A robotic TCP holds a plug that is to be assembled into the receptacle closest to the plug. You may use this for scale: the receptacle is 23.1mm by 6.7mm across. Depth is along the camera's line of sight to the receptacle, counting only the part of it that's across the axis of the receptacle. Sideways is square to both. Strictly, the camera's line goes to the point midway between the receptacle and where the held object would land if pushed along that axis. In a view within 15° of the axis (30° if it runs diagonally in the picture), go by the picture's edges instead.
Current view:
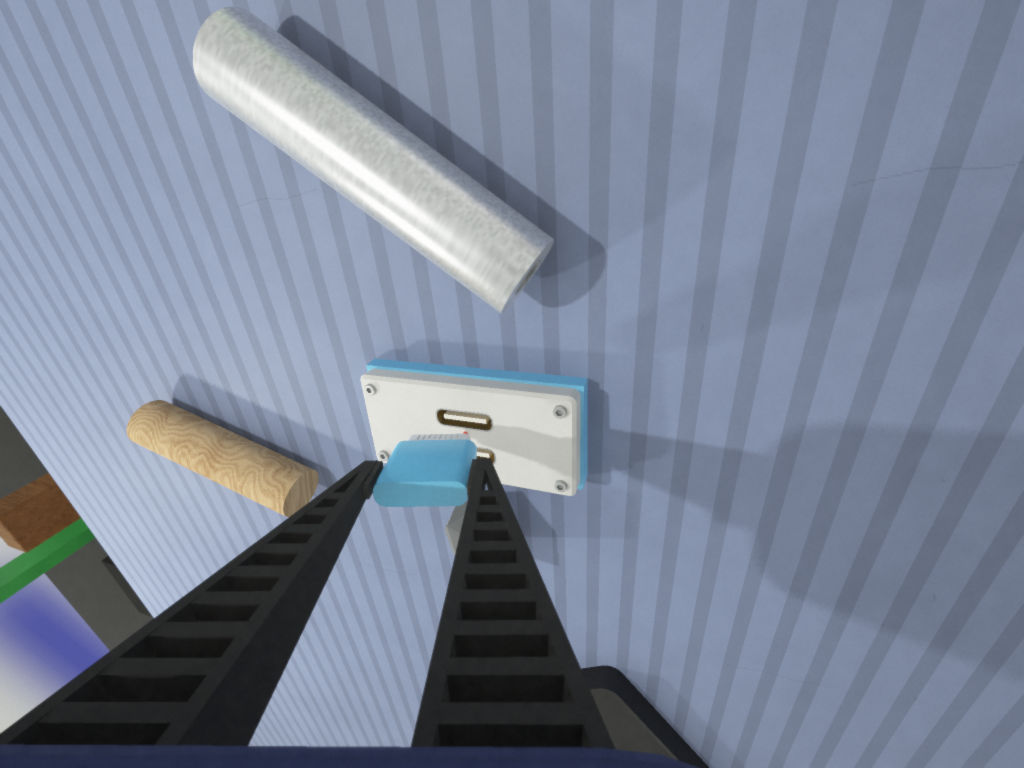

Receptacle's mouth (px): [463, 419]
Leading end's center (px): [439, 441]
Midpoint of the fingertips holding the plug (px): [428, 465]
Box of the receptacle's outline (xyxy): [437, 409, 491, 430]
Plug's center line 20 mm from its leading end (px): [428, 471]
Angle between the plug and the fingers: 0.0 degrees
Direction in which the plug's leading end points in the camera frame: [0.03, -0.35, 0.93]
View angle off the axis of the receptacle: 39.4 degrees
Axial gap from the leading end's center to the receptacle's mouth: 16.3 mm
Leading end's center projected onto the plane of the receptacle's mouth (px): [459, 419]
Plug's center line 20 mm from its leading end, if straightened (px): [410, 473]
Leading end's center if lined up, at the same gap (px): [444, 441]
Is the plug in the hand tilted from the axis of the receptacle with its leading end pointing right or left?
Left
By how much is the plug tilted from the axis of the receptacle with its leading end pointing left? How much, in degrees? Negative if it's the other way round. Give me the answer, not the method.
10.9
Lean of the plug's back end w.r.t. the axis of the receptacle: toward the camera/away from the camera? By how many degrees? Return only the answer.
Toward, 15.5 degrees
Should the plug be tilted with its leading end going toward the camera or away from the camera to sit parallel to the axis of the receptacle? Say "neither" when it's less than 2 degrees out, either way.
Toward
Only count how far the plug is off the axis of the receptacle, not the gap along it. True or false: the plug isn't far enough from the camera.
False
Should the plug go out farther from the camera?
No
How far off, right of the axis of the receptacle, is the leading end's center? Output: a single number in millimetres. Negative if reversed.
-1.3
